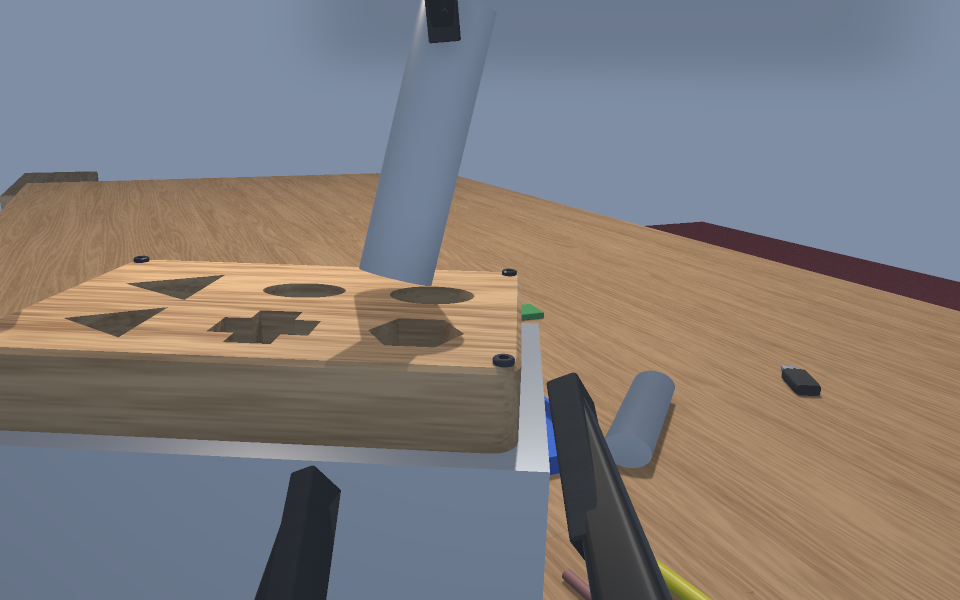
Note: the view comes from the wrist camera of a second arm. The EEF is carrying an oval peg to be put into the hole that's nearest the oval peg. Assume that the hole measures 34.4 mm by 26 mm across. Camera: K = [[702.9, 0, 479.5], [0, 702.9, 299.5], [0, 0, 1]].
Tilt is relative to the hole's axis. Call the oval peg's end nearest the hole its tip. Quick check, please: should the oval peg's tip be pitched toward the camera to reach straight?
No

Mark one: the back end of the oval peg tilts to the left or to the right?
right

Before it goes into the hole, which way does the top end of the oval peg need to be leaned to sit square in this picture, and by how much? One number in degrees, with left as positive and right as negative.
13°

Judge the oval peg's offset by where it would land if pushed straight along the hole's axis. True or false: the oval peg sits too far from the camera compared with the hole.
True

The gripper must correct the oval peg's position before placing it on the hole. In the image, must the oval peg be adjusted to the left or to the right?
To the right
